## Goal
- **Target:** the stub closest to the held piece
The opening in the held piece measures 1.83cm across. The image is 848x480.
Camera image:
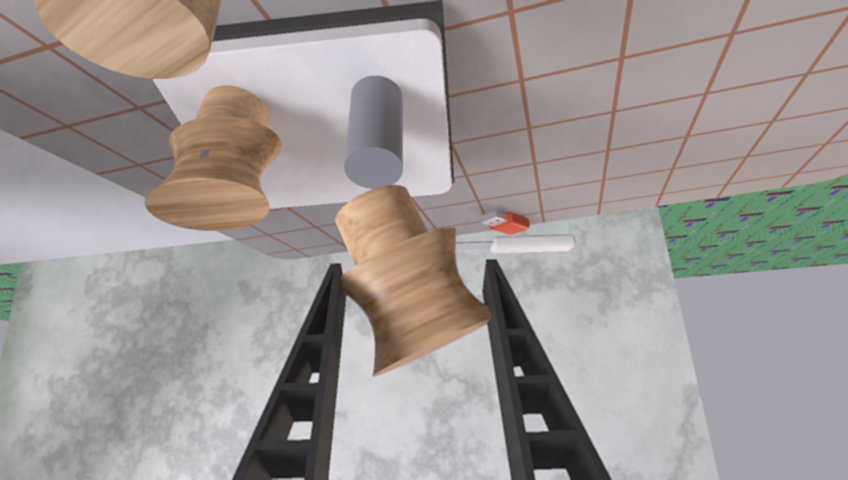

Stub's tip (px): (373, 169)
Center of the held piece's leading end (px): (372, 206)
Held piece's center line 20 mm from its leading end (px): (402, 271)
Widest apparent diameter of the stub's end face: 59 px
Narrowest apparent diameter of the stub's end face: 41 px
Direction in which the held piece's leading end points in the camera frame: [-0.42, -0.87, 0.27]
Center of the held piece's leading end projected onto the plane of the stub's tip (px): (373, 169)
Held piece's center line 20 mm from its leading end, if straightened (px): (369, 268)

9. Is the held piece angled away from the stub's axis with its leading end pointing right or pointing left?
Left

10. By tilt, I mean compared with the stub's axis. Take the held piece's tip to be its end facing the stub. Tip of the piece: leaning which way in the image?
Left

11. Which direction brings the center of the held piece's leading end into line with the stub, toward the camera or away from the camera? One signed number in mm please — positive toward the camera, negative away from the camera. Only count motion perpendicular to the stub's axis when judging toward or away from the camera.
0

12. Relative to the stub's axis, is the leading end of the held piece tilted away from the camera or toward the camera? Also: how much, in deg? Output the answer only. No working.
Toward, 15 degrees
